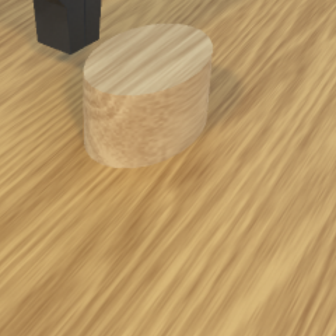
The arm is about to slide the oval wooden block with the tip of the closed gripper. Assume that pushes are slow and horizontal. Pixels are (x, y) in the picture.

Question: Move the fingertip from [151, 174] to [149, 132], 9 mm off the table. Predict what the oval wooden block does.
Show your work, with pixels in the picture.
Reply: In the picture, it goes mostly up.
The center of mass is at [148, 92]. Projected to the push's height, it's at [147, 105].
The push's line passes through the center of mass.
Pushing up, through the center of mass, slides it with almost no turn.
Answer: It slides along with almost no turn.
